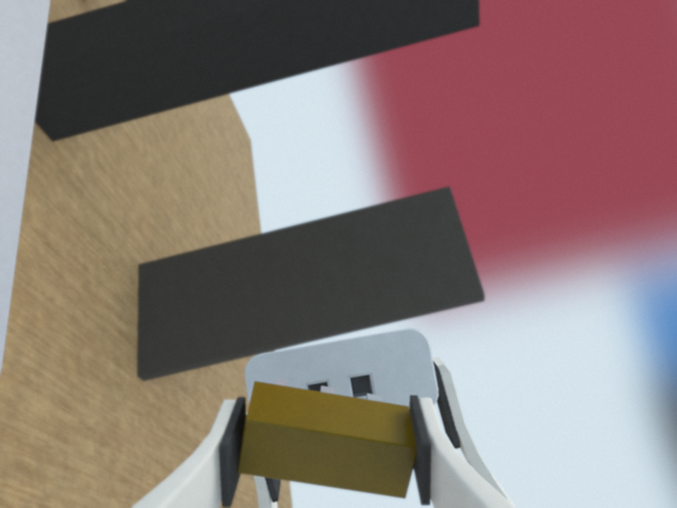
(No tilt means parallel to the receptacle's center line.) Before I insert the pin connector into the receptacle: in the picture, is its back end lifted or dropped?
Dropped
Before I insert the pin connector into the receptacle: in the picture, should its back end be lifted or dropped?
Lifted
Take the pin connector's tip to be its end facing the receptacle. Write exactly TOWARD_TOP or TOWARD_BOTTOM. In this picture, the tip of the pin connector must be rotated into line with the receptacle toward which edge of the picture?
TOWARD_BOTTOM
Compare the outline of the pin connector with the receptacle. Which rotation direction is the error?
Clockwise
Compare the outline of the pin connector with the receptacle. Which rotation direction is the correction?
Counterclockwise
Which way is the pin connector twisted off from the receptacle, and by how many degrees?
Clockwise, 20°
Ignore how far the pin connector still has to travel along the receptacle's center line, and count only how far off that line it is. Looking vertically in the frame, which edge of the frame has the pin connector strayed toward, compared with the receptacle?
The top edge
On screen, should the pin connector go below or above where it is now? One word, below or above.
below
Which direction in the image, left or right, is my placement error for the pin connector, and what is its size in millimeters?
Right, 2.4 mm
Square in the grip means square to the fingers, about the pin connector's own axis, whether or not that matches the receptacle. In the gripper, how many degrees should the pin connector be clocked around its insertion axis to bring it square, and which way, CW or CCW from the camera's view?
12° CCW
